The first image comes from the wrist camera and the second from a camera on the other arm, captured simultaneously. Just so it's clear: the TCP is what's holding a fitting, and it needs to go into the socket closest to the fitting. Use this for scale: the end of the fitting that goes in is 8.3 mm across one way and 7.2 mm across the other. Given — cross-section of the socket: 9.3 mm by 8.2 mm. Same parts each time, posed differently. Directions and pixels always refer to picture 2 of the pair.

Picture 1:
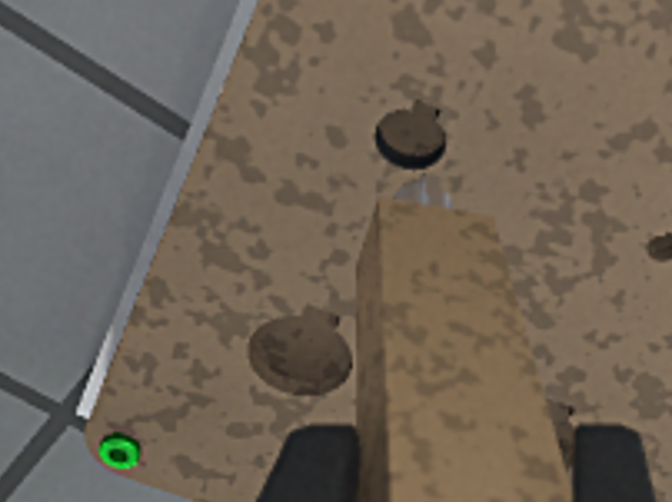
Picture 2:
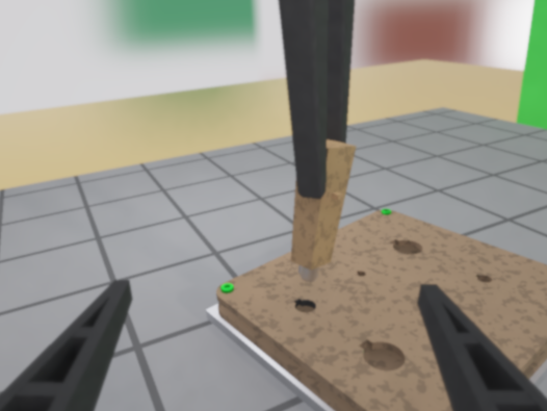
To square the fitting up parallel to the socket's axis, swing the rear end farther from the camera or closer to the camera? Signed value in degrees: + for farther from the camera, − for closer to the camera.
-8

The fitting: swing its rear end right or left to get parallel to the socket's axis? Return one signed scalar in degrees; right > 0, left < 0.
-9

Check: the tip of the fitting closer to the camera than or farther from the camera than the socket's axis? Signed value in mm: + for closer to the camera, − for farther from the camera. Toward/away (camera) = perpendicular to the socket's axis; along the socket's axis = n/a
-2

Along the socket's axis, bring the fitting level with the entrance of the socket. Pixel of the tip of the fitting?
(308,303)

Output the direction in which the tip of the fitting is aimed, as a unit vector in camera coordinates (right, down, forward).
[-0.11, 0.97, 0.23]

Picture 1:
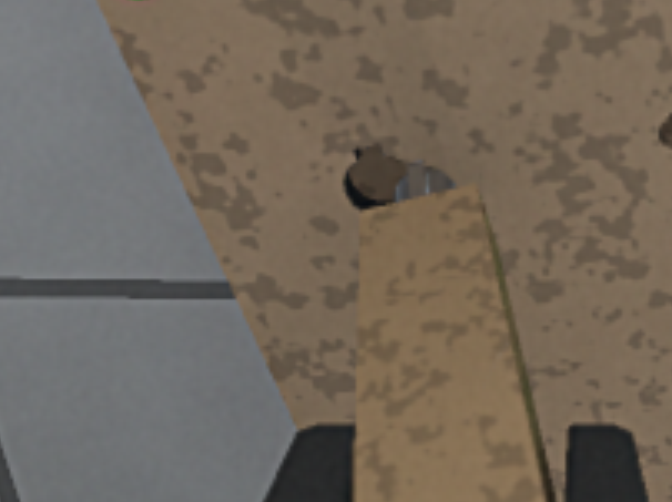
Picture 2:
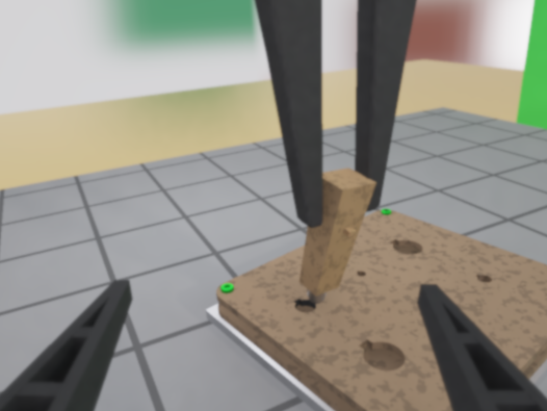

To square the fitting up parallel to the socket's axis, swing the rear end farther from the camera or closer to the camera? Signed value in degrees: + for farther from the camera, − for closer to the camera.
+2

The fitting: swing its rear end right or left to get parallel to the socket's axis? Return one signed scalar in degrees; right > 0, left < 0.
-12

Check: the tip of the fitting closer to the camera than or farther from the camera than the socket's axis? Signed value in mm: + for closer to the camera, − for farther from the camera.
-3

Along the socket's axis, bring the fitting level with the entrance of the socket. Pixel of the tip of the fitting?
(315,300)

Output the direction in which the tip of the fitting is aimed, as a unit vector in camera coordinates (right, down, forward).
[-0.16, 0.90, 0.40]

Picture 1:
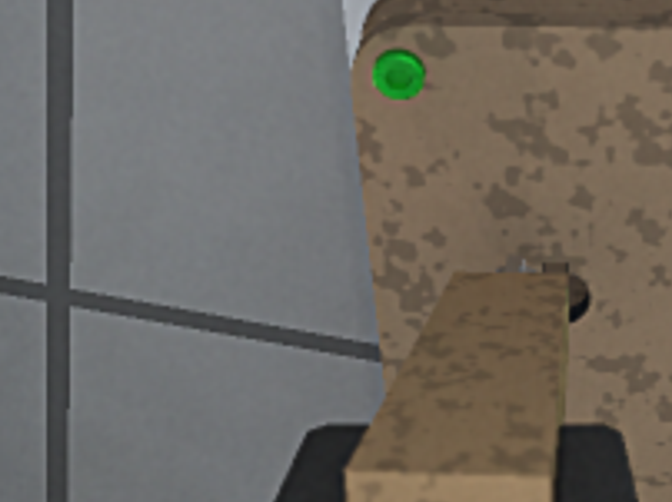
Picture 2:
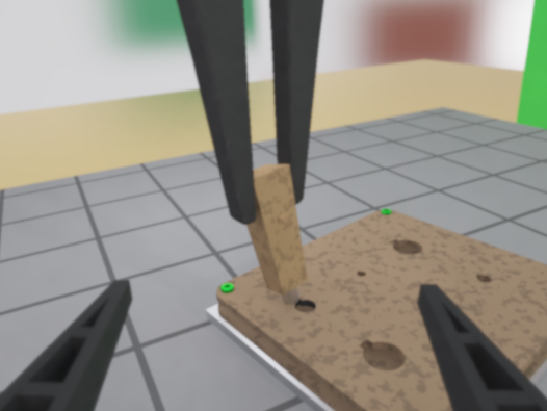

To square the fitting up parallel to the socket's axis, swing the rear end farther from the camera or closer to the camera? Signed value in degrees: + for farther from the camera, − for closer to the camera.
-7

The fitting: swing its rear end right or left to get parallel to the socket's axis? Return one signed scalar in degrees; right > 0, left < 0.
+11

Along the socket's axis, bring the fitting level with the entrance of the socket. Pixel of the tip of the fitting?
(291,306)

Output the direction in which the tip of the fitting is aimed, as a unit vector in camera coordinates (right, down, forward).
[0.23, 0.95, 0.21]

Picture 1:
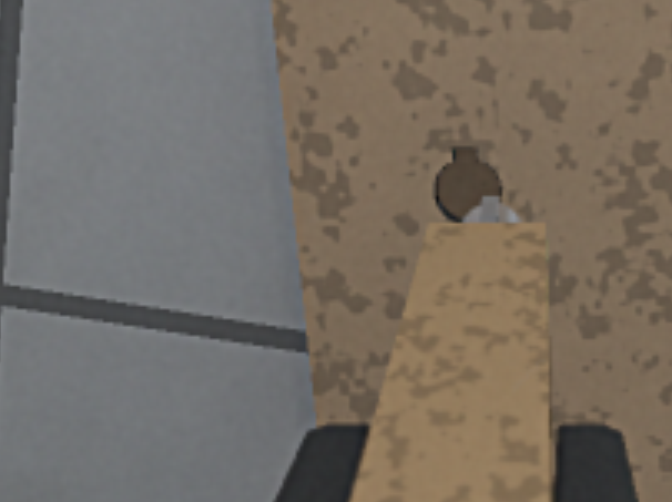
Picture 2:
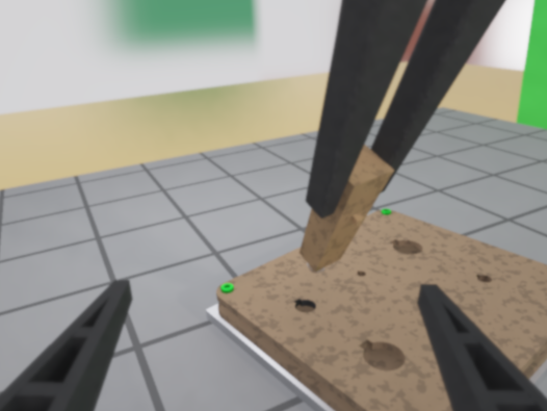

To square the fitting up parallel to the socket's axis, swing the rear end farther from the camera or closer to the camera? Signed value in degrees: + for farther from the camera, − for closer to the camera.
+21

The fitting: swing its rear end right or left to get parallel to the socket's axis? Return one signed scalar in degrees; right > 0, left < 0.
-15

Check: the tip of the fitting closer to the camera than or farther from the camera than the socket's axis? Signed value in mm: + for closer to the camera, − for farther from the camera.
-2

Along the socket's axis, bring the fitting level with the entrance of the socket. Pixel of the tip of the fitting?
(315,303)

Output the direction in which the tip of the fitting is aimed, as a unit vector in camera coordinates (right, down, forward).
[-0.19, 0.72, 0.67]

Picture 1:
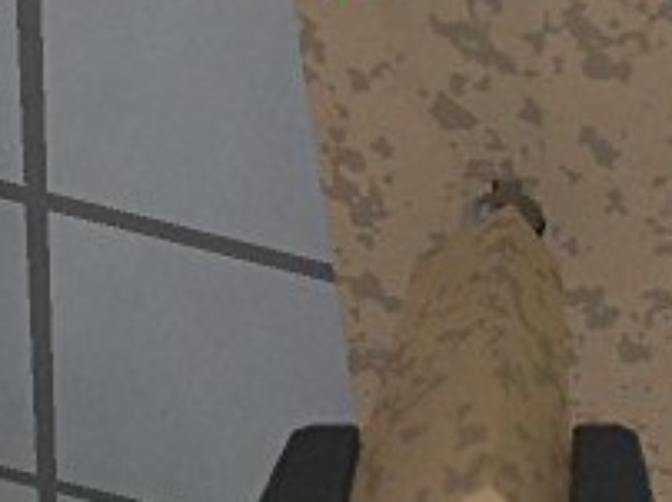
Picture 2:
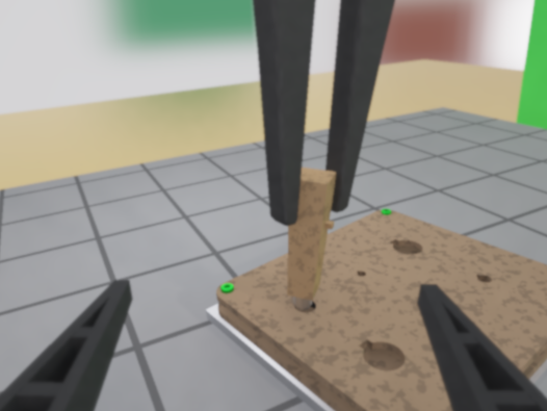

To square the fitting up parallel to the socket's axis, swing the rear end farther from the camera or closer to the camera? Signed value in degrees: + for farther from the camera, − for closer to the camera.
-5

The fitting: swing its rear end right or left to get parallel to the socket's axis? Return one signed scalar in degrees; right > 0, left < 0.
-6

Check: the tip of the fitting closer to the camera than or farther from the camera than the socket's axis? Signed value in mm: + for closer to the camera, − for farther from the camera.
+1

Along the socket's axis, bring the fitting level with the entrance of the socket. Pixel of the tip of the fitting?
(302,307)

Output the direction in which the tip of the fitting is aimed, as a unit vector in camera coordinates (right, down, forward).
[-0.05, 0.96, 0.28]

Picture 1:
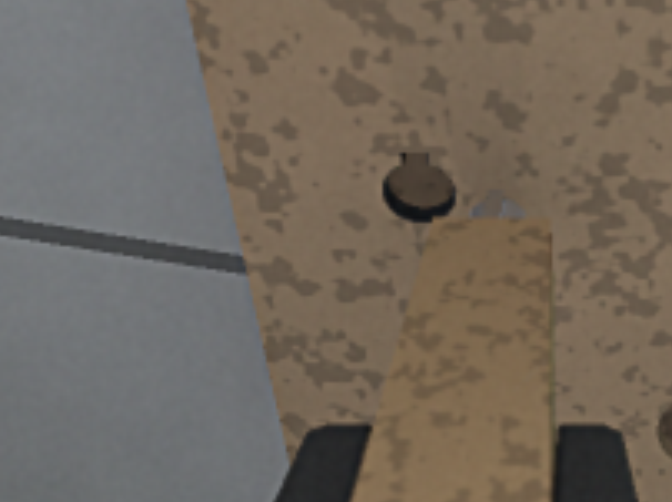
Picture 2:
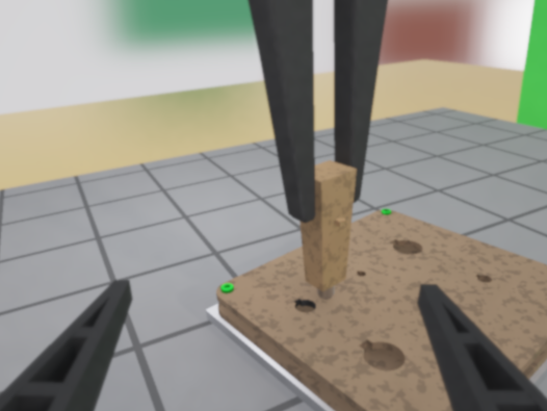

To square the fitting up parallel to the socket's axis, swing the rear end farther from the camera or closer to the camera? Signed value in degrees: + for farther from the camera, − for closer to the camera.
+1

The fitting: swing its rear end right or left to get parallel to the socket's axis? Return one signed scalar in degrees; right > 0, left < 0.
0

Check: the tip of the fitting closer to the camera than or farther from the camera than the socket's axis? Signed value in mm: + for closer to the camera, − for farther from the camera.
-5

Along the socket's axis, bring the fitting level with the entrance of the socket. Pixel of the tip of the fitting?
(325,298)

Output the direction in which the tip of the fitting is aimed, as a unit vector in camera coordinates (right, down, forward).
[0.05, 0.93, 0.37]
